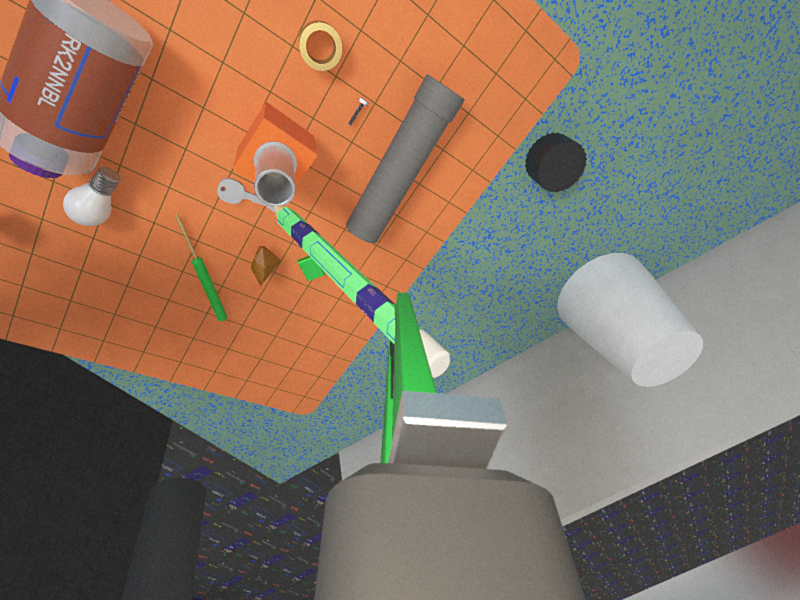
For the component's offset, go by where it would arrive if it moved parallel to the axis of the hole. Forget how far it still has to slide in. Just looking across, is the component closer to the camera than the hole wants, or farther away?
farther away
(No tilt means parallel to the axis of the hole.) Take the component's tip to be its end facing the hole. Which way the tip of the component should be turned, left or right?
It should be turned to the right.
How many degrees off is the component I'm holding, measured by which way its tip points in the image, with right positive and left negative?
-21°
